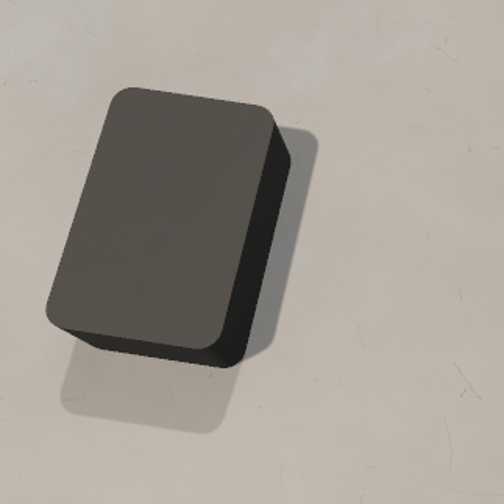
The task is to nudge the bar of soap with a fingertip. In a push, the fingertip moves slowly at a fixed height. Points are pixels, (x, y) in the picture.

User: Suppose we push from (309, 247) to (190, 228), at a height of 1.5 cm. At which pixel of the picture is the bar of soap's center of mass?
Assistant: (178, 228)

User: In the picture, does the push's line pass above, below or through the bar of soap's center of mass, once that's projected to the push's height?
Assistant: Through it

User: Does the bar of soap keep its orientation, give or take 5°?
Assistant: Yes.
